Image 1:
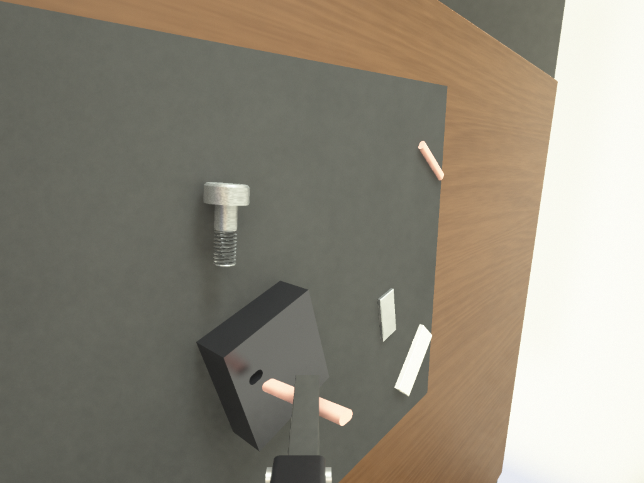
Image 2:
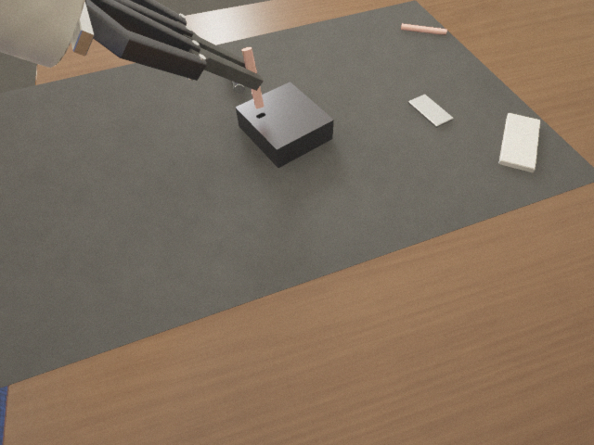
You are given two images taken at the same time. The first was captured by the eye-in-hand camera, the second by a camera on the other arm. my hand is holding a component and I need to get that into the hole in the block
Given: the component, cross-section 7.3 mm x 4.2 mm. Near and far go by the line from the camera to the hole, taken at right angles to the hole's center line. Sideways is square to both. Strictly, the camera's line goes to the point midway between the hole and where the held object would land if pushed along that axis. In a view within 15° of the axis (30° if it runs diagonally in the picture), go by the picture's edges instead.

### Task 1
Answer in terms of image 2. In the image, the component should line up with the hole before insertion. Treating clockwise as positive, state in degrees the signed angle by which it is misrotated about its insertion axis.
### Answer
+13°

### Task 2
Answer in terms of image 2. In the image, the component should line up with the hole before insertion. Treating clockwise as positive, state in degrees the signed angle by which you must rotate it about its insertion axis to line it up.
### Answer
-13°

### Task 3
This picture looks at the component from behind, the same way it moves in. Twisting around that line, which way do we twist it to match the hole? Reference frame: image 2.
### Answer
Counterclockwise.

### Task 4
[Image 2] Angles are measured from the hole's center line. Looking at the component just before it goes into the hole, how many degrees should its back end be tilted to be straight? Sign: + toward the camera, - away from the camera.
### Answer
+9°

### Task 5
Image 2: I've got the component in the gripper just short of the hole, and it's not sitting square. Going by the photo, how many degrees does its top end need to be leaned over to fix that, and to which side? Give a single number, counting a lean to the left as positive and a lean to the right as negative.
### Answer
-5°

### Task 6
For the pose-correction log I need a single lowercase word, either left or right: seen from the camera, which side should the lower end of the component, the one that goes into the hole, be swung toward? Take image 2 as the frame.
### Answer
left

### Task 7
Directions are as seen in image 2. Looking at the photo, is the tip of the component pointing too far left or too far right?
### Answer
It's pointing too far right.
